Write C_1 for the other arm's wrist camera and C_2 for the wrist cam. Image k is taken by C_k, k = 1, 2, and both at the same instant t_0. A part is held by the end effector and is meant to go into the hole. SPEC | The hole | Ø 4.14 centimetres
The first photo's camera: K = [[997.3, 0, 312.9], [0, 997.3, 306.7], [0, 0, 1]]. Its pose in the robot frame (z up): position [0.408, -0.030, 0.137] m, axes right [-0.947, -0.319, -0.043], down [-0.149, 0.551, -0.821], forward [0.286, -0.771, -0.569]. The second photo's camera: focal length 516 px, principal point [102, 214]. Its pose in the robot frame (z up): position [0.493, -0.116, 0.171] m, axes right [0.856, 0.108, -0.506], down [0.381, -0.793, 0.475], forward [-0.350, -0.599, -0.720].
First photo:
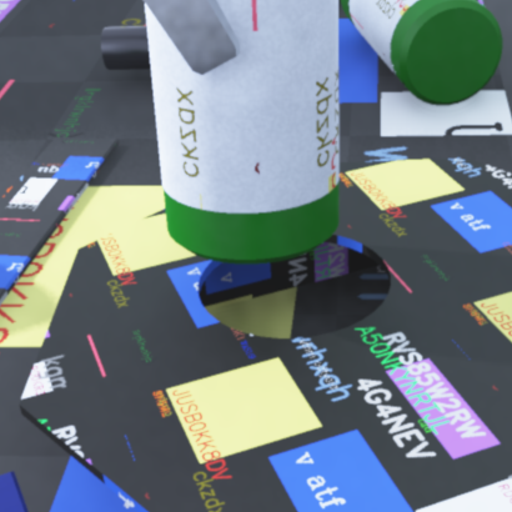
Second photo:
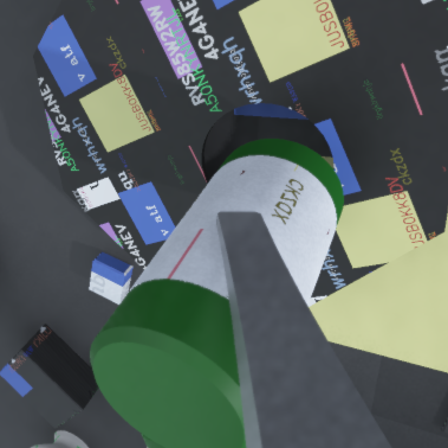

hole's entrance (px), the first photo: [294, 280]
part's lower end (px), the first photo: [253, 229]
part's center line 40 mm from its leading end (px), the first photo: [244, 37]
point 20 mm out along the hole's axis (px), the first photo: [289, 198]
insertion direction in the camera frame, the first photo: [0.04, 0.82, 0.57]
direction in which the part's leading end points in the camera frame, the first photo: [0.02, 0.87, 0.49]
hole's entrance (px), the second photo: [263, 166]
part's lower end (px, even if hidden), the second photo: [279, 190]
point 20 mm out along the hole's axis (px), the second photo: [243, 195]
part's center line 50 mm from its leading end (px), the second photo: [217, 304]
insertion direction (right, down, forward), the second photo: [0.51, -0.47, 0.72]
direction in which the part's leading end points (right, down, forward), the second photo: [0.51, -0.55, 0.66]
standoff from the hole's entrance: 0.0119 m
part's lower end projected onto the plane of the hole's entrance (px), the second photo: [289, 173]
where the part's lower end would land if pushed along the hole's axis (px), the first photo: [258, 277]
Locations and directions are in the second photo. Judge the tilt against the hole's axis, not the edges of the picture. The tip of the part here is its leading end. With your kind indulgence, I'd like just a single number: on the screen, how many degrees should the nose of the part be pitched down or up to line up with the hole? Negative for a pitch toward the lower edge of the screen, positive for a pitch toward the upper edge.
-5°
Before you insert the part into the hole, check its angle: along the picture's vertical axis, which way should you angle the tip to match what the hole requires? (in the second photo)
Down
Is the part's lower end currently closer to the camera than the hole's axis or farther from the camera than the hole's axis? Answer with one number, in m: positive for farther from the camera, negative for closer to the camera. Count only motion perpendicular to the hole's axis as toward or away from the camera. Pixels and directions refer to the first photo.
0.0023
